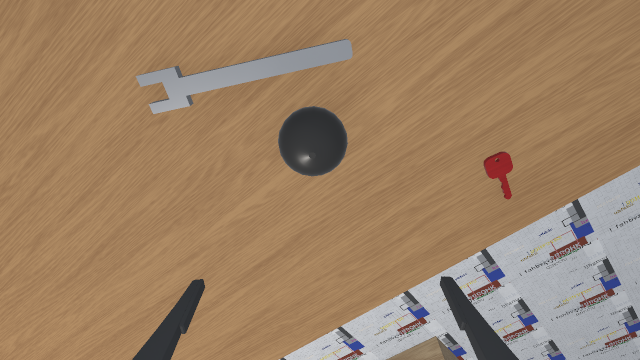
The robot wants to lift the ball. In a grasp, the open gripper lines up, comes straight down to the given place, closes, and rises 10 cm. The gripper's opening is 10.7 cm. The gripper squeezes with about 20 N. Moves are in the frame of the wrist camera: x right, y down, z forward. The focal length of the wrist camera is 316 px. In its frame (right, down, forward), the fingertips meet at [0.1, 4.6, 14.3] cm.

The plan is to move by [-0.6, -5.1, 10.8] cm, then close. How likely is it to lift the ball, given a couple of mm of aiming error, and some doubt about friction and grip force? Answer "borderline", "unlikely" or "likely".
unlikely

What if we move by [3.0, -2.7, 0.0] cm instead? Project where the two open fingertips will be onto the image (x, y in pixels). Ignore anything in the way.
[271, 222] and [506, 220]

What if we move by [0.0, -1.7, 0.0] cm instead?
[204, 244] and [440, 241]

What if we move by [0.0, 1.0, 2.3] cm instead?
[220, 288] and [423, 285]

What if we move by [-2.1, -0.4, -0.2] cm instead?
[156, 274] and [396, 271]

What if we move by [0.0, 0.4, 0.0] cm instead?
[204, 291] and [440, 288]

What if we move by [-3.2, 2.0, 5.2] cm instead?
[183, 288] and [356, 286]

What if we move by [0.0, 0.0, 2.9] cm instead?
[224, 265] and [419, 263]
